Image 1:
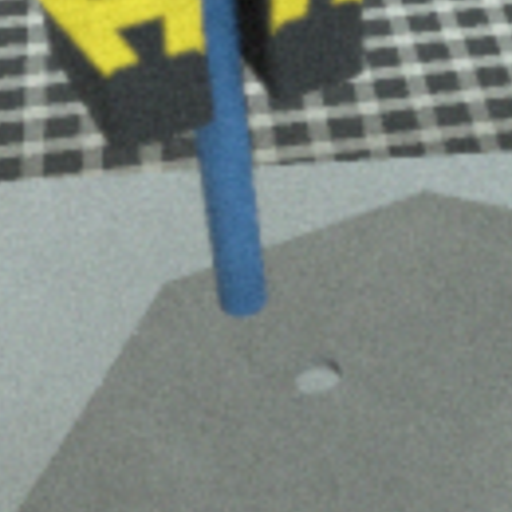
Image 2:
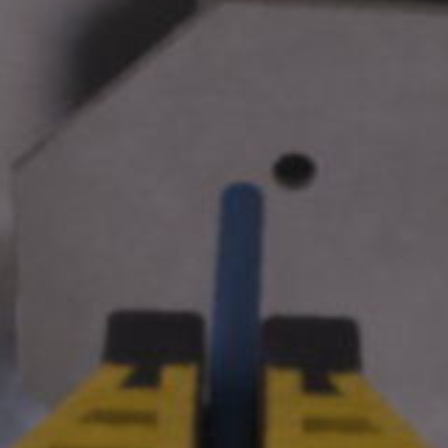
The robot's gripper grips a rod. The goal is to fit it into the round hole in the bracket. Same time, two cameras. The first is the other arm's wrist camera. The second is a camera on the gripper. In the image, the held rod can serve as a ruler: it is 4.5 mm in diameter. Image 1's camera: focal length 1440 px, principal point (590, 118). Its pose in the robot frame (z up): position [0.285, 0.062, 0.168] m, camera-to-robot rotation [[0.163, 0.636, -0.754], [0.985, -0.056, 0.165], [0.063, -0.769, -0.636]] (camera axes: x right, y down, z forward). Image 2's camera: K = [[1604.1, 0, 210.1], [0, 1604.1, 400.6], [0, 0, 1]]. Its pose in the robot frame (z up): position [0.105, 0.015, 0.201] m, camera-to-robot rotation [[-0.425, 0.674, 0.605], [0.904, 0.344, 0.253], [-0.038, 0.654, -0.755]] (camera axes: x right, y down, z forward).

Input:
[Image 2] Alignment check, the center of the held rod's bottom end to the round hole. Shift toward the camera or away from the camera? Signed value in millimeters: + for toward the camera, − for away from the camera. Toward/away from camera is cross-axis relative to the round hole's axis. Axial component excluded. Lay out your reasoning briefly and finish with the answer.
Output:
Image 2: tip at (242, 200), round hole at (294, 171)
Image 1: tip at (242, 299), round hole at (316, 375)
Let g be the gap along the axis, d the offset away from image 2's camera, and s the offset to the right in image 2
s ≈ -5.3 mm
In image 2 it looks 2.8 mm out along the axis: 0.54 g + 0.84 d + 0.02 s = 2.8
In image 1 it looks 7.9 mm out along the axis: 0.65 g - 0.7 d + 0.3 s = 7.9
Solving: g = 10.8 mm, d = -3.5 mm
So: -3.5
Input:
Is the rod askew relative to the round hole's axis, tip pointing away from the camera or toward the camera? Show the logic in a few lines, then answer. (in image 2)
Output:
Tip at (242, 200)
30 mm back along its center line: (231, 403)
If it were straight, that would be at (234, 394)
The difference has a component of 9.1 px away from the camera
At about 8.73 px/mm, that's 9.1 / 8.73 = 1.0 mm
Its tail end leans asin(1.0 / 30) = 2° that way, so its tip points toward the camera
So: toward
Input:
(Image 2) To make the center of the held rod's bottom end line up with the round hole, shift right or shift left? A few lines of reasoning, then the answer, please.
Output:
Tip at (242, 200), round hole at (294, 171)
Gap along the axis ≈ 10.8 mm
Pushed straight in, it lands at (244, 143)
Its miss has a component of 49.6 px left
Scale that way ≈ 9.41 px/mm
Offset = 49.6 / 9.41 = 5.3 mm
So: right
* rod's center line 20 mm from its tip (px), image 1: (223, 144)
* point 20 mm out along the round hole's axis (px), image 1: (304, 231)
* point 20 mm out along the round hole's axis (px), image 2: (294, 283)
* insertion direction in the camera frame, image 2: [0.04, -0.65, 0.76]
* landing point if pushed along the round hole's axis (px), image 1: (252, 373)
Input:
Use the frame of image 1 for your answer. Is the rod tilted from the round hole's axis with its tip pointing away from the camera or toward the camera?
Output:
away
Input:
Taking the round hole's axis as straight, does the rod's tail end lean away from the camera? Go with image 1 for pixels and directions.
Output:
no
